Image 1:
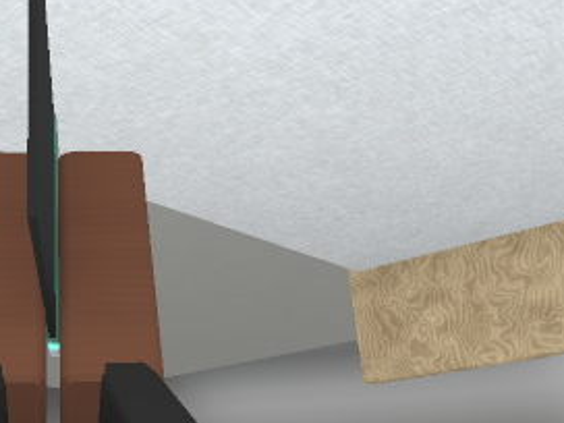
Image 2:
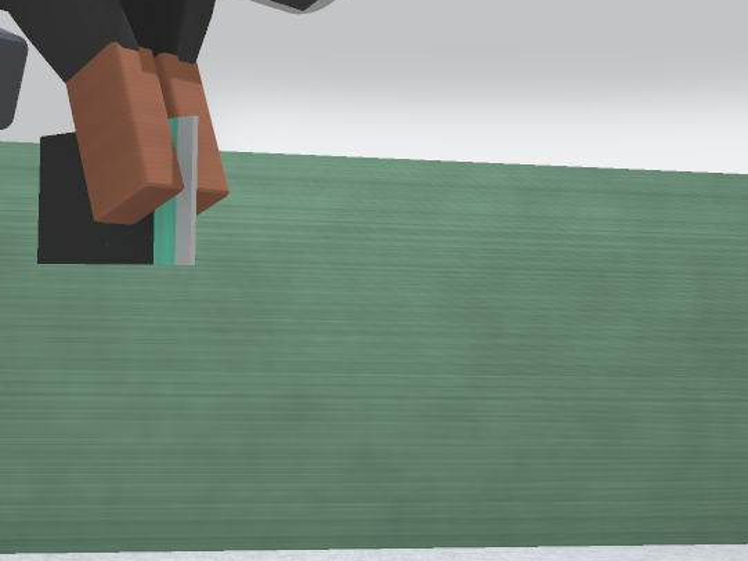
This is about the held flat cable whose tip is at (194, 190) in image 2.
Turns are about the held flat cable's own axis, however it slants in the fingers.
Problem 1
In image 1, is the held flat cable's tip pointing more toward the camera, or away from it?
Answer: Away
